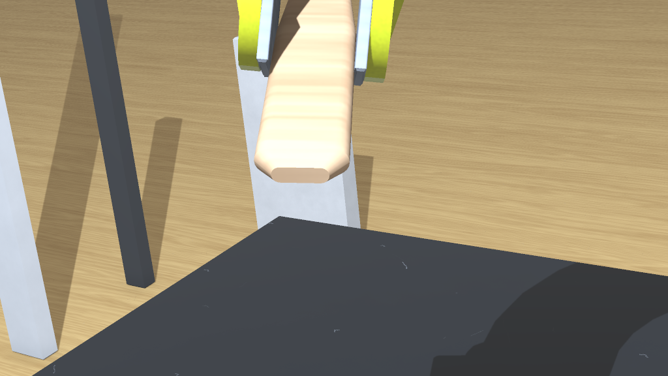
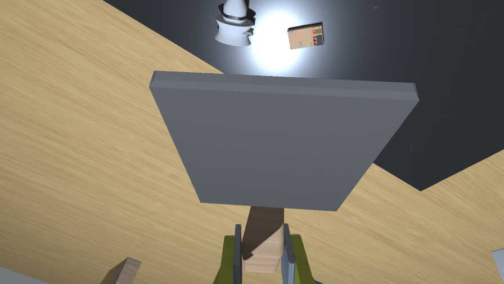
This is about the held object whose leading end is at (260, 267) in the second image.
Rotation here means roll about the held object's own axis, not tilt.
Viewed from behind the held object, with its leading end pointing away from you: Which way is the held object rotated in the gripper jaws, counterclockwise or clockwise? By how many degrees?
clockwise, 5°
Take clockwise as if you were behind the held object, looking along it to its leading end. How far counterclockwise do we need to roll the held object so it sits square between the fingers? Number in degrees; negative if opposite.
+5
